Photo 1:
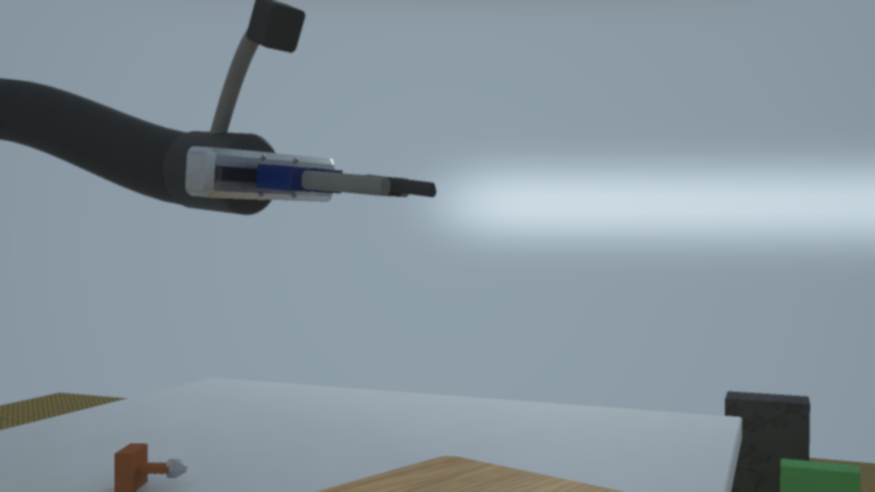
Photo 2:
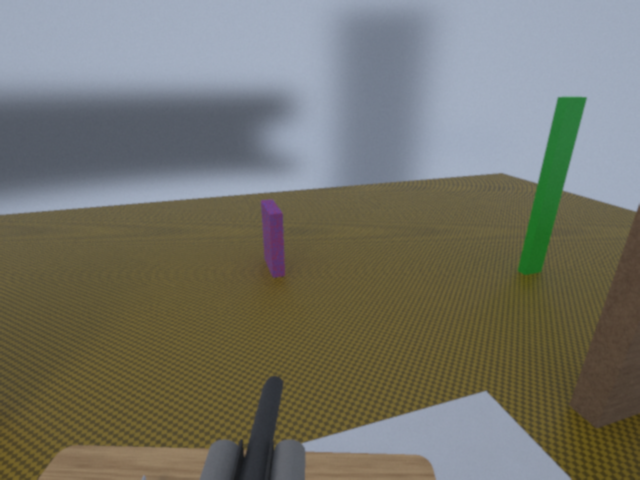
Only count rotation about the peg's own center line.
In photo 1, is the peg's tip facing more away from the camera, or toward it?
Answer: toward
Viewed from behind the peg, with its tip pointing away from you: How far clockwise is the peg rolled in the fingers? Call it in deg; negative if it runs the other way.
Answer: 29.2
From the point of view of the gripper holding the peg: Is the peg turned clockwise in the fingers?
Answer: yes
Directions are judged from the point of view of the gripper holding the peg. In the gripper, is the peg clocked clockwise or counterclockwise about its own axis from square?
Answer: clockwise
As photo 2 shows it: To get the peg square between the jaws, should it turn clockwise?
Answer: no
